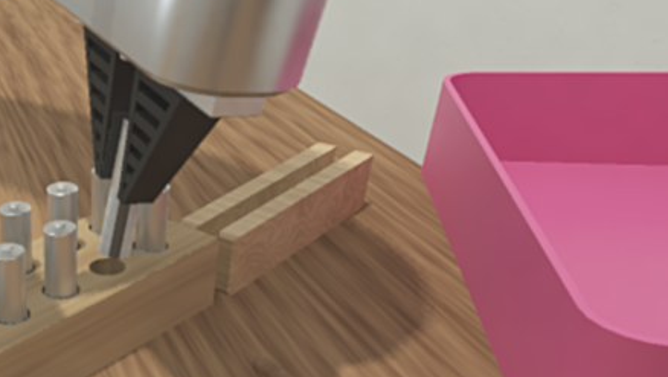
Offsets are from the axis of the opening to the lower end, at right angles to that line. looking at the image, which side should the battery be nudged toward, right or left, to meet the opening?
left

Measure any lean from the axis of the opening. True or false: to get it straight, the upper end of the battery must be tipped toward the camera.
True

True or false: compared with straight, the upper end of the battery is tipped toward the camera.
False

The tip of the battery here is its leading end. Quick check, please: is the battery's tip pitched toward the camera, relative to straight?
Yes

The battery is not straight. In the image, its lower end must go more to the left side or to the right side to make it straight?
right

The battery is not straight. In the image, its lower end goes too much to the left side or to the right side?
left

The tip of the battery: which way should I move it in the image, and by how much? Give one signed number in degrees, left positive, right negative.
-10°
